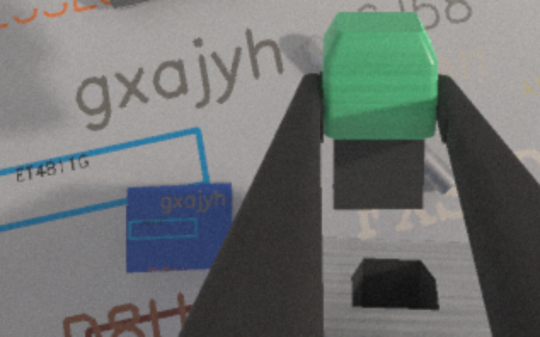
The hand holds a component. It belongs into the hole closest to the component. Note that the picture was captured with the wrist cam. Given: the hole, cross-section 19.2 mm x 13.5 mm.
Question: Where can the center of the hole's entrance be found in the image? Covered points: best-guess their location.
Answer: (393, 283)
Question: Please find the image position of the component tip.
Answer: (375, 193)
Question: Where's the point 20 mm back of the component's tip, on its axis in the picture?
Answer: (377, 109)
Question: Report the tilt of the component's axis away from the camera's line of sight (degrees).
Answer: 58°
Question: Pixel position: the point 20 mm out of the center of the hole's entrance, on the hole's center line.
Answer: (398, 216)
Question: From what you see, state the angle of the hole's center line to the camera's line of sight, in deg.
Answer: 41°
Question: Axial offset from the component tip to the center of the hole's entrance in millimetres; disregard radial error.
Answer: 22.3 mm
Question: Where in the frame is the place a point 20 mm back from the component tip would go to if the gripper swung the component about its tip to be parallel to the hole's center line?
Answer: (379, 120)
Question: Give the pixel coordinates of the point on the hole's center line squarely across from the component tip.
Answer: (399, 208)
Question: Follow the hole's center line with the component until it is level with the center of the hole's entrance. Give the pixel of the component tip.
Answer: (371, 266)
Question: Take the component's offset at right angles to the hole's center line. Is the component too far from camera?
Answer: Yes
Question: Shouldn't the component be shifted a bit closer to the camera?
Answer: Yes
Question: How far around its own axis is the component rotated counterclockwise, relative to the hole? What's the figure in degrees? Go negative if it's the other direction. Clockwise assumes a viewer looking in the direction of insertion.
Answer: 2
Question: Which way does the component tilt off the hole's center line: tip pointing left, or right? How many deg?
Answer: Right, 2°
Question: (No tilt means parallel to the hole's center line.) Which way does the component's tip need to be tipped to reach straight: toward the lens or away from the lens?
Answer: Away from the lens, by 12°.
